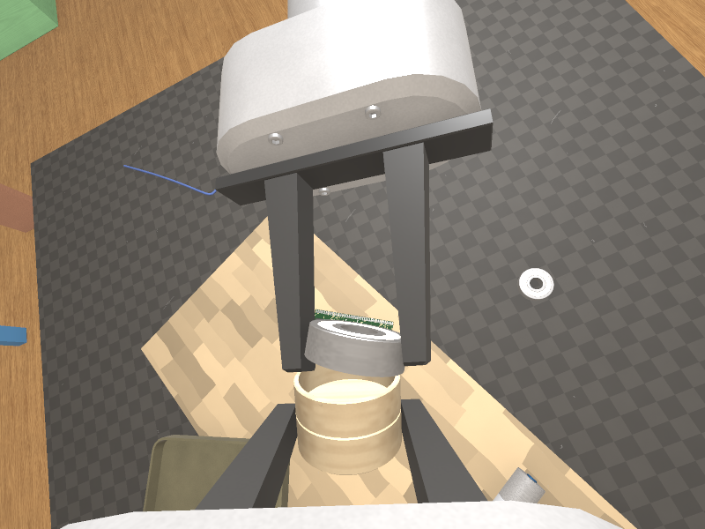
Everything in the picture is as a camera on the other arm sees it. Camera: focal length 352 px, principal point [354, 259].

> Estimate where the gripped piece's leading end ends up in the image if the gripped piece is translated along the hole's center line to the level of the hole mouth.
[355, 381]
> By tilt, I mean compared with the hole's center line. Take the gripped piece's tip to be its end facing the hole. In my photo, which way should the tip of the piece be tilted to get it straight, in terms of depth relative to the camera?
Away from the camera
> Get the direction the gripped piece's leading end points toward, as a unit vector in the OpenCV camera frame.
[-0.16, 0.99, -0.04]
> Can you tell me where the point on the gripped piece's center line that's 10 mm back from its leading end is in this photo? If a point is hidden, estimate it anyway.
[359, 329]
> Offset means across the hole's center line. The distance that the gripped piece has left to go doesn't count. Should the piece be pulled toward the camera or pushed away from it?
pushed
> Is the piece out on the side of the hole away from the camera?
No
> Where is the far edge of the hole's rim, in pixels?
[346, 354]
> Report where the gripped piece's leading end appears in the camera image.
[354, 360]
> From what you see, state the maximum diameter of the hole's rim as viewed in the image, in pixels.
97 px
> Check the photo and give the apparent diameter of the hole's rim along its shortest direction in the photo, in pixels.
45 px
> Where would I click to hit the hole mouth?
[347, 374]
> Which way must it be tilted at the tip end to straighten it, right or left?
right
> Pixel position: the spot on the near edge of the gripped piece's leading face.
[357, 375]
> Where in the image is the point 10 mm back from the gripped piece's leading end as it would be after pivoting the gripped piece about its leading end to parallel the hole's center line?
[352, 331]
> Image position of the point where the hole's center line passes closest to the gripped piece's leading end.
[346, 354]
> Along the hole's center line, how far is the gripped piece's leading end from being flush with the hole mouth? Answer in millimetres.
7.1 mm
